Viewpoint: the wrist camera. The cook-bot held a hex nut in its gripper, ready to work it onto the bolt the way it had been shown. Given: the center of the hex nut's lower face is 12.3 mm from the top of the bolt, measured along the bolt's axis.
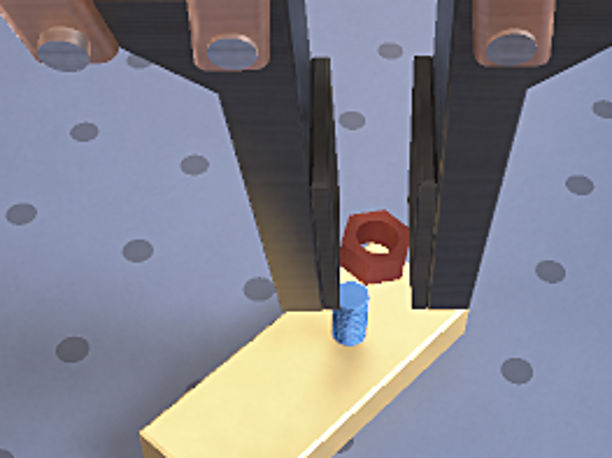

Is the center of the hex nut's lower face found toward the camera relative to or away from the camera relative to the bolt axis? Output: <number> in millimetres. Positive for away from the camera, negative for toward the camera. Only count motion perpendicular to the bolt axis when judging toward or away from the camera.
-3

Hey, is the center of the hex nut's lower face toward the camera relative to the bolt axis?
Yes

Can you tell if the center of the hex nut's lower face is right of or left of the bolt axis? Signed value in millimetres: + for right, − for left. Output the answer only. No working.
3

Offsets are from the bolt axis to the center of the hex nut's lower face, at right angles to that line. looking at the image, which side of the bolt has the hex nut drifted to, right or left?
right
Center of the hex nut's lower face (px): [372, 259]
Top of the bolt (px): [351, 294]
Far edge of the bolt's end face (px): [352, 280]
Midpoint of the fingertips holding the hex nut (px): [374, 253]
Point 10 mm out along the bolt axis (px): [353, 253]
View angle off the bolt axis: 38.8°
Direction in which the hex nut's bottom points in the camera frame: [-0.13, 0.60, 0.79]
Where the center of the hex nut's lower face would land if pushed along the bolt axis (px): [368, 310]
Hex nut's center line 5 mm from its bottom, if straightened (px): [374, 236]
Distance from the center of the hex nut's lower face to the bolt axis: 4 mm
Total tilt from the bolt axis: 4.8°
